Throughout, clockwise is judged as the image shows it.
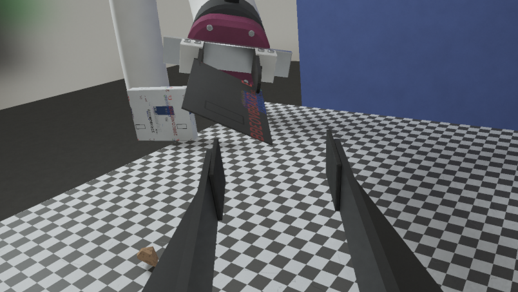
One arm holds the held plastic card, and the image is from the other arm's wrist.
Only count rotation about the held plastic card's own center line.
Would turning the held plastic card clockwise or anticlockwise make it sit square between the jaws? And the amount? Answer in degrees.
anticlockwise, 19°
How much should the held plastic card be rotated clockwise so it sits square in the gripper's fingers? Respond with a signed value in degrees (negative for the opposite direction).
-19
